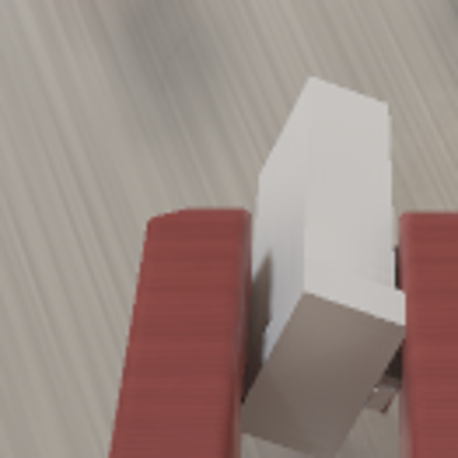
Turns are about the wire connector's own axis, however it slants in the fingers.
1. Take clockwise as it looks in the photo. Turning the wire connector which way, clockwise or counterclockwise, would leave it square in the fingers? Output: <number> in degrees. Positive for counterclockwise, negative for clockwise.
+22.5
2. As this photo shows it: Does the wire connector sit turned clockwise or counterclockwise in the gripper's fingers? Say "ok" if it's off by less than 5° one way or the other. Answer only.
clockwise
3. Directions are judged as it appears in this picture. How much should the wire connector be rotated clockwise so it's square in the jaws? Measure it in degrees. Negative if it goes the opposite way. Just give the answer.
-22.5
